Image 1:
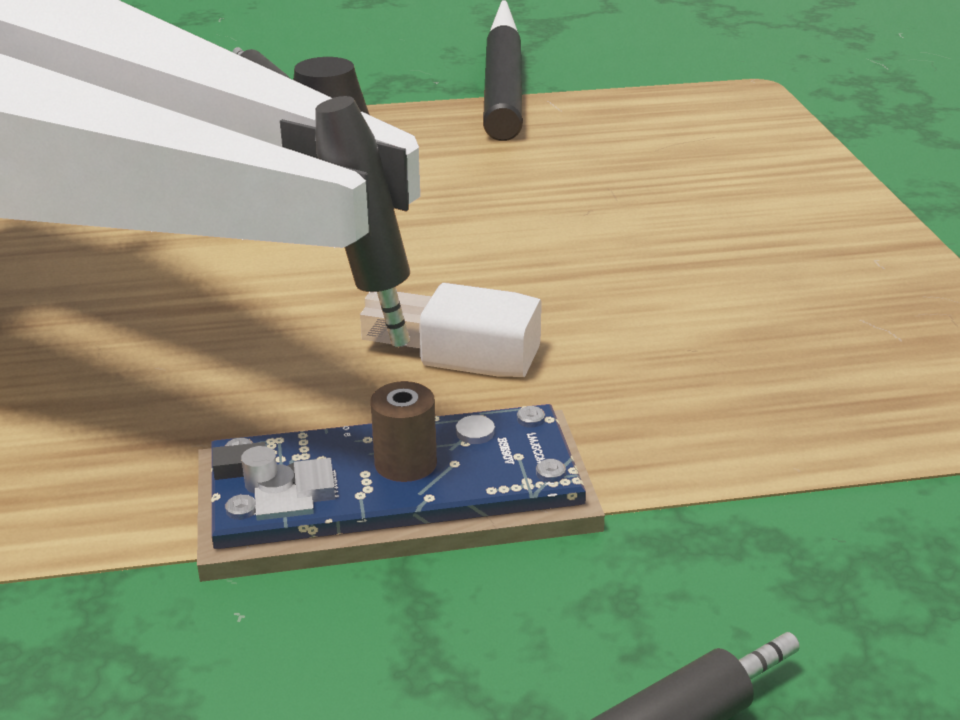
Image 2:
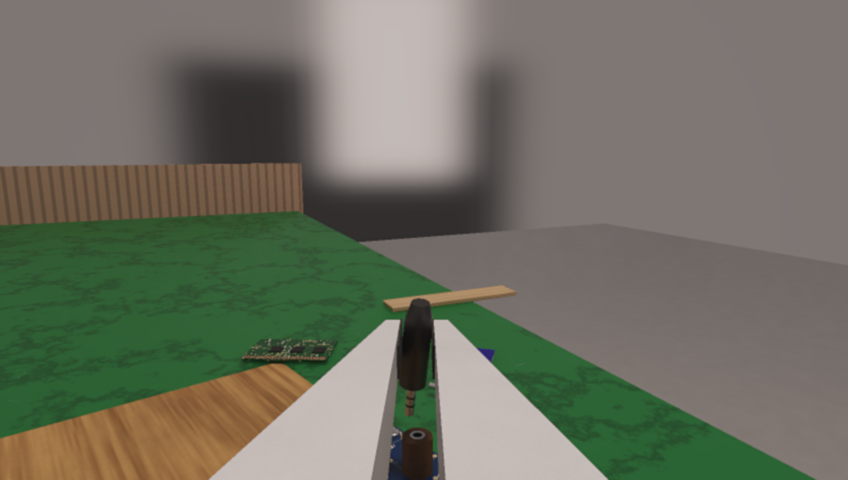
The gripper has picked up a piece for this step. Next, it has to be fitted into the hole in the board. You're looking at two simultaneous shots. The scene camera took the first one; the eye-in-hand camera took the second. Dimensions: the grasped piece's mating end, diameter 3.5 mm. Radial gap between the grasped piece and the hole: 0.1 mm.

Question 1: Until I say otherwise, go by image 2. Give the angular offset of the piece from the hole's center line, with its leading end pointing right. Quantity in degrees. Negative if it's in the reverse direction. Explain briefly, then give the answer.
Leading end at (409, 414)
30 mm back along its center line: (416, 344)
If it were straight, that would be at (408, 338)
The difference has a component of 7.5 px right
At about 2.77 px/mm, that's 7.5 / 2.77 = 2.7 mm
Its tail end leans asin(2.7 / 30) = 5° that way, so its leading end points left
Answer: -5
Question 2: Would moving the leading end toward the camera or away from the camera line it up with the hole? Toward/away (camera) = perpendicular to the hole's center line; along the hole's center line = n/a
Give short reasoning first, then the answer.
Image 2: leading end at (409, 414), hole at (417, 435)
Image 1: leading end at (401, 343), hole at (402, 397)
Let g be the gap along the axis, d the offset away from image 2's camera, and s the offset to the right in image 2
s ≈ -3.1 mm
In image 2 it looks 7.3 mm out along the axis: 0.86 g + 0.51 d = 7.3
In image 1 it looks 0.3 mm across the axis (right is positive): 0.83 d - 0.56 s = 0.3
Solving: g = 9.5 mm, d = -1.7 mm
Answer: Away
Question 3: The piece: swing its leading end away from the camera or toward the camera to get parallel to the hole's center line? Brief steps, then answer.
Leading end at (409, 414)
30 mm back along its center line: (416, 344)
If it were straight, that would be at (408, 338)
The difference has a component of 5.2 px toward the camera
At about 1.01 px/mm, that's 5.2 / 1.01 = 5.1 mm
Its tail end leans asin(5.1 / 30) = 10° that way, so its leading end points away from the camera
Answer: Toward
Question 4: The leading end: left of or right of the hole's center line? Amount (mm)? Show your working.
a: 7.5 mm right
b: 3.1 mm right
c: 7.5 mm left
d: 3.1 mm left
Leading end at (409, 414), hole at (417, 435)
Gap along the axis ≈ 9.5 mm
Pushed straight in, it lands at (409, 437)
Its miss has a component of 8.2 px left
Scale that way ≈ 2.63 px/mm
Offset = 8.2 / 2.63 = 3.1 mm
Answer: d
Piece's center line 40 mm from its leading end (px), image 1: (345, 142)
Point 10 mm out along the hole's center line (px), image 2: (417, 410)
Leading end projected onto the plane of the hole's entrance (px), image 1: (403, 386)
